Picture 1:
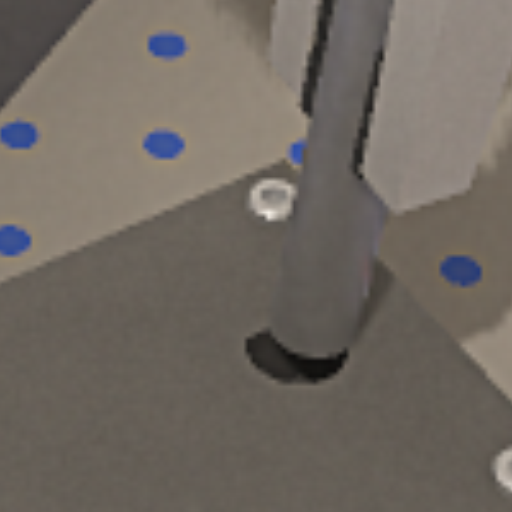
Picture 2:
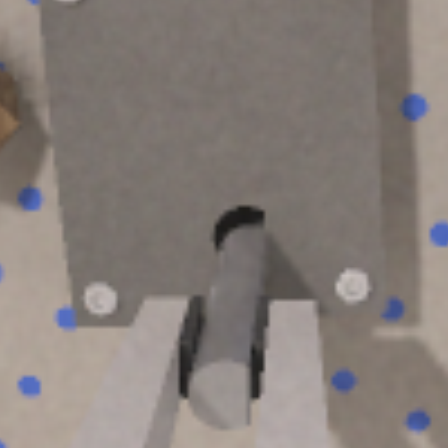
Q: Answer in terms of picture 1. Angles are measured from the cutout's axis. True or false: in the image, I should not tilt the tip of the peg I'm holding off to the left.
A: True

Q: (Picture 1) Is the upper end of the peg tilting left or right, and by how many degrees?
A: Right, 2.4 degrees

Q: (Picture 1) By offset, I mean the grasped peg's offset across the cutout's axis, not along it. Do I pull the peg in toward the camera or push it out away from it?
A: Pull it in toward the camera, 1.9 mm.

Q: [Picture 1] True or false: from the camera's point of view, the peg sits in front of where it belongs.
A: False

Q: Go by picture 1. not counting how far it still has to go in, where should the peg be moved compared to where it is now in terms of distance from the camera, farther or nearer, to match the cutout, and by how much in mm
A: nearer, 1.9 mm

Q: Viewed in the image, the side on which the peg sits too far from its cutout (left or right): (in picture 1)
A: Right

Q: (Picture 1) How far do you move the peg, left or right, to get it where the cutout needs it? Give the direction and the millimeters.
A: 1.2 mm left

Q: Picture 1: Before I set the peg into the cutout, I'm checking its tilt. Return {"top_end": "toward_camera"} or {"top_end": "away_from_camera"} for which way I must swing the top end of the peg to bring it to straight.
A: {"top_end": "toward_camera"}

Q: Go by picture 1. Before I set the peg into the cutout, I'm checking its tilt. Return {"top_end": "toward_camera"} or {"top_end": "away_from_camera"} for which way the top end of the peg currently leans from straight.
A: {"top_end": "away_from_camera"}
